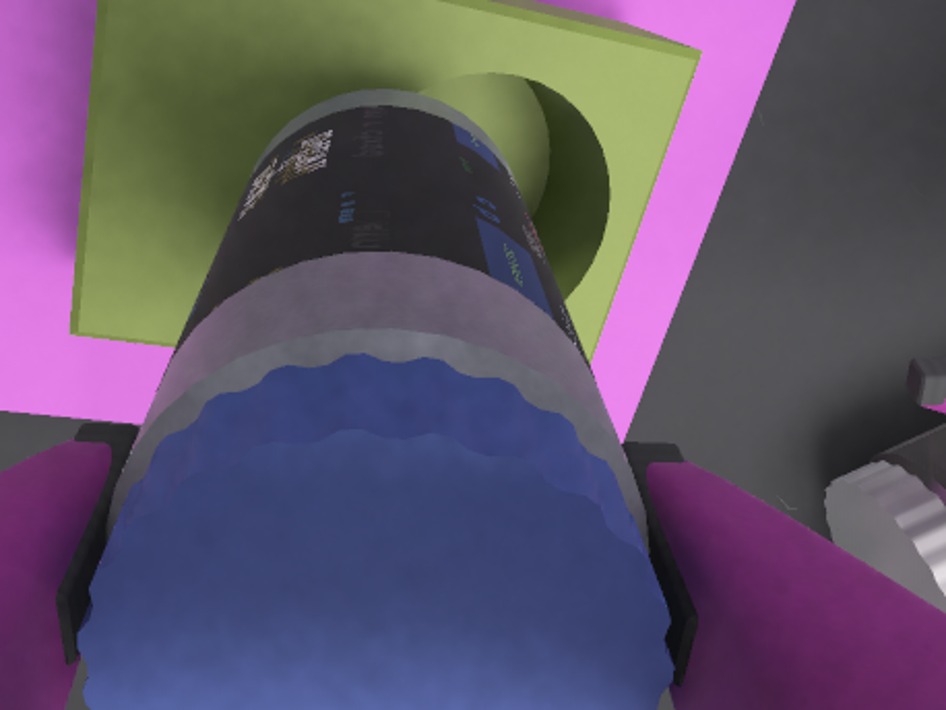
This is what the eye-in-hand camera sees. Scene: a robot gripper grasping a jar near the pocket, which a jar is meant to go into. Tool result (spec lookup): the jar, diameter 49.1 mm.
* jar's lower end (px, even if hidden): (381, 231)
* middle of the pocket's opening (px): (477, 219)
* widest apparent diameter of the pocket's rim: 287 px
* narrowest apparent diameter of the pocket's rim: 255 px
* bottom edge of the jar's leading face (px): (380, 347)
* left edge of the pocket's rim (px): (338, 227)
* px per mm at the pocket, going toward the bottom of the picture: 5.2
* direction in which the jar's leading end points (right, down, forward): [0.02, -0.50, 0.86]
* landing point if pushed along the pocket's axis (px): (373, 217)
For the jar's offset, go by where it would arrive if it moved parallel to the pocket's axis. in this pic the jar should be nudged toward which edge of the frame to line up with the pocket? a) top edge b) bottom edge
b
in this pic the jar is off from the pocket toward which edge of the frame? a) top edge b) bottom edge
a
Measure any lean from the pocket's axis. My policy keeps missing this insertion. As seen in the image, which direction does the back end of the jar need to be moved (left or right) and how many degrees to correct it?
Right, 12 degrees
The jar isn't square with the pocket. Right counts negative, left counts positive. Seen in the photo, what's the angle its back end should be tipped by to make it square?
-12°
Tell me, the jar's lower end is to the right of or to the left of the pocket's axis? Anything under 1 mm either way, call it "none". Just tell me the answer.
left
